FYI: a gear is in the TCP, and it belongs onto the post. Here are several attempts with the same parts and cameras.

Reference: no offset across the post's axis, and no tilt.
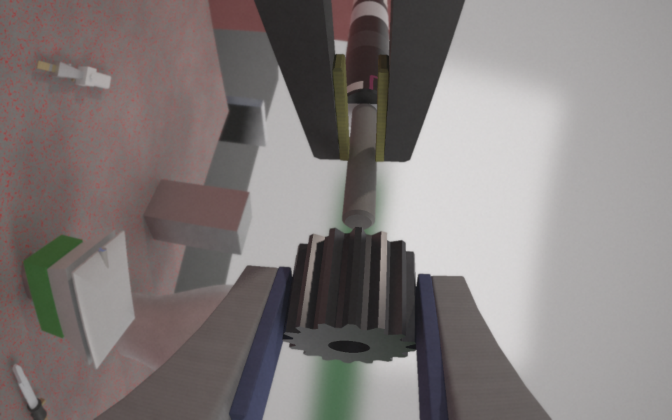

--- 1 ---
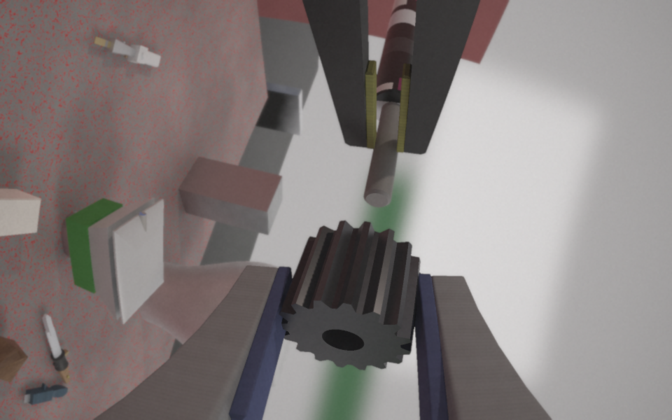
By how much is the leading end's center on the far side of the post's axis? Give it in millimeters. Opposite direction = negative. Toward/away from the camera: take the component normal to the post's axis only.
-8.3
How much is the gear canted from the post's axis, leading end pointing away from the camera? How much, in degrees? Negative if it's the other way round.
11
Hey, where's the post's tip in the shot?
x=376, y=200

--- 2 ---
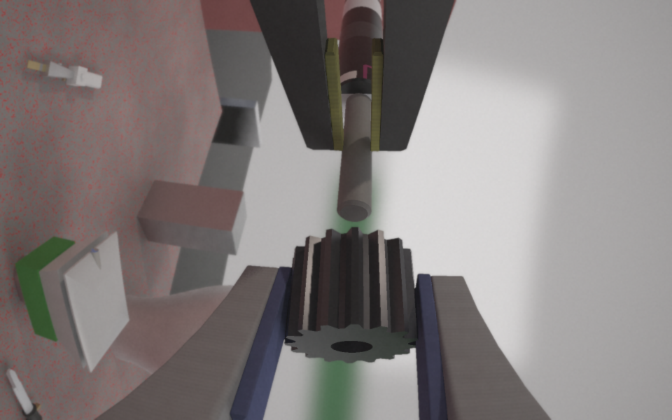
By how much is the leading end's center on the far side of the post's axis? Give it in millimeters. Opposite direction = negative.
3.4
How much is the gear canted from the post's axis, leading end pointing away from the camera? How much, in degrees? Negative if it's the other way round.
0
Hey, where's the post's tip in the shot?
x=353, y=213

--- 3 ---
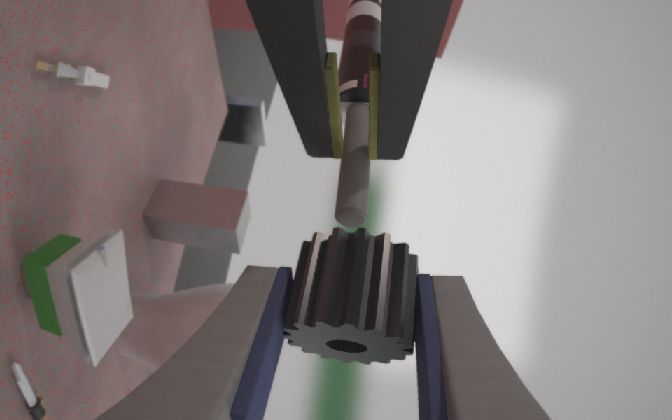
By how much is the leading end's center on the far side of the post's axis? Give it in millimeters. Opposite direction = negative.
-0.2
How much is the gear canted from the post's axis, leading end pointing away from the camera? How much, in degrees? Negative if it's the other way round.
0
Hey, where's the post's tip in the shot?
x=350, y=219

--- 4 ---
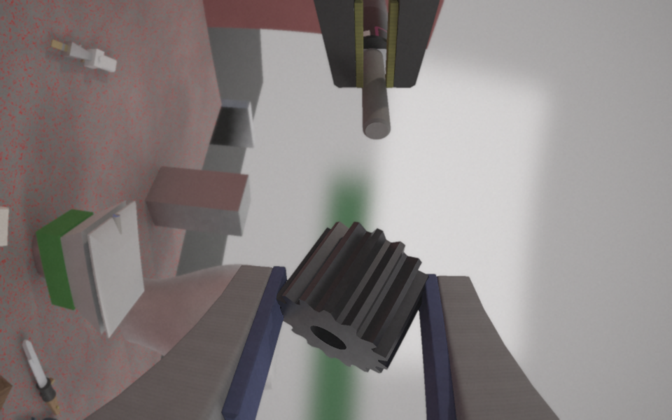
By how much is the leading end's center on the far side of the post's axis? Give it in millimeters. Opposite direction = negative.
3.6
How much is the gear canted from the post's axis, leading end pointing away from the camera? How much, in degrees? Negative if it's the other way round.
5
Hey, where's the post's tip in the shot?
x=376, y=131

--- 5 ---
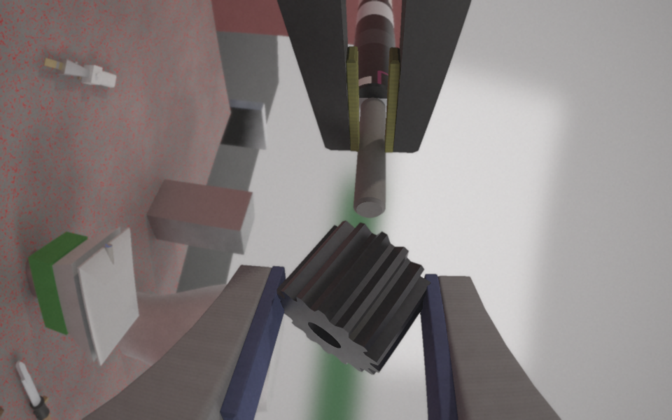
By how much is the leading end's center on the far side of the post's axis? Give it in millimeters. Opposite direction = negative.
-0.1
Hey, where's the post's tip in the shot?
x=369, y=210

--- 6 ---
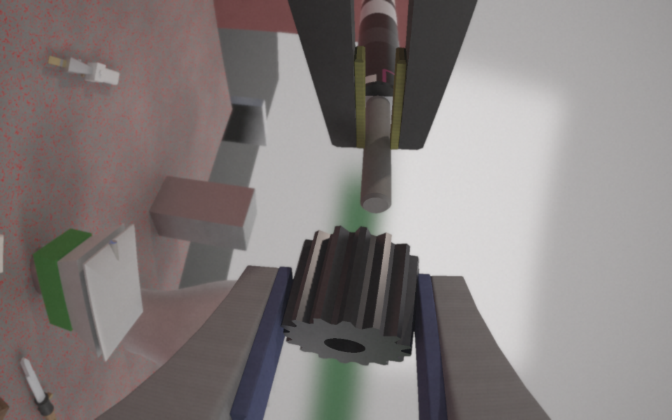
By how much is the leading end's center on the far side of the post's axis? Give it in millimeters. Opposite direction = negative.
-1.2
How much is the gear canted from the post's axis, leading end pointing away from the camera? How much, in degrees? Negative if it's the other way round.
1
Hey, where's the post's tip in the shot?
x=375, y=205

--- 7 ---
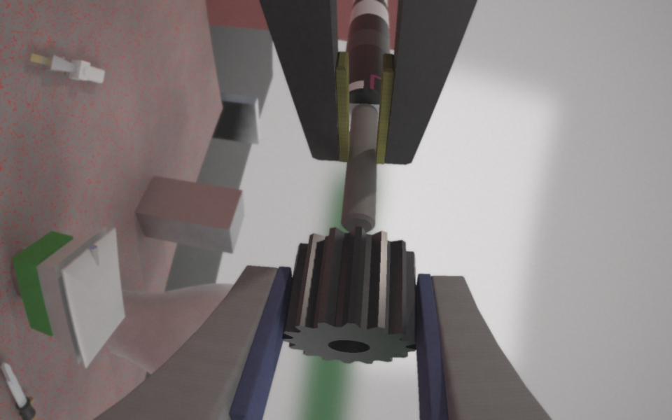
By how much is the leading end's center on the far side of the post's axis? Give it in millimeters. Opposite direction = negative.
1.5
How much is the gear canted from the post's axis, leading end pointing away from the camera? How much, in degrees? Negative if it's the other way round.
1
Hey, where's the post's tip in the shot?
x=357, y=226
